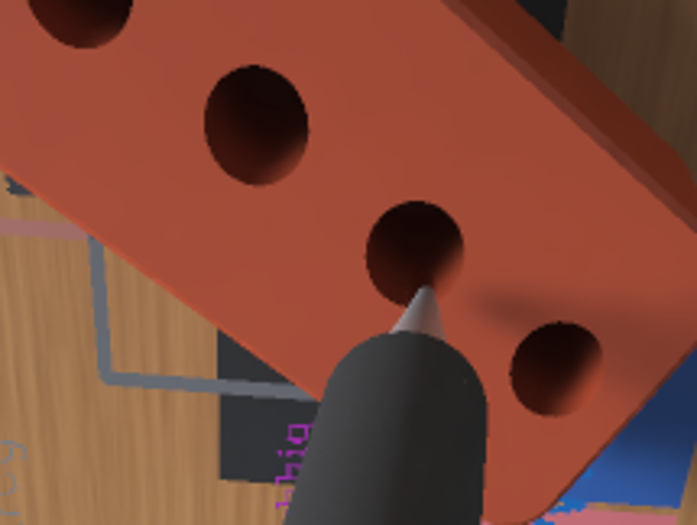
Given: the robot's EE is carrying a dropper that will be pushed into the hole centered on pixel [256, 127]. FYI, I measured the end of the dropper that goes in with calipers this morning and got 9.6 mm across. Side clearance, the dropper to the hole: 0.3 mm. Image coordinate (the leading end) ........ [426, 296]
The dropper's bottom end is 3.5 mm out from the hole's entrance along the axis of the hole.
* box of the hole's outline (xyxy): [204, 65, 308, 185]
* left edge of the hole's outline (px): [203, 116]
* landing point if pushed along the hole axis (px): [426, 284]
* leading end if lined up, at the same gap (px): [252, 137]
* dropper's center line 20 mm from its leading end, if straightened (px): [426, 374]
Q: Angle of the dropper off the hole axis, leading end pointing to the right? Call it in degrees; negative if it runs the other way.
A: 4
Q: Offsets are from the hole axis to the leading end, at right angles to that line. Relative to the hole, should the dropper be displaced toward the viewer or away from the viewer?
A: Toward the viewer
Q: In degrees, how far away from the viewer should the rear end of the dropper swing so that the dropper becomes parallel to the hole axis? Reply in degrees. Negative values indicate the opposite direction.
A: 1
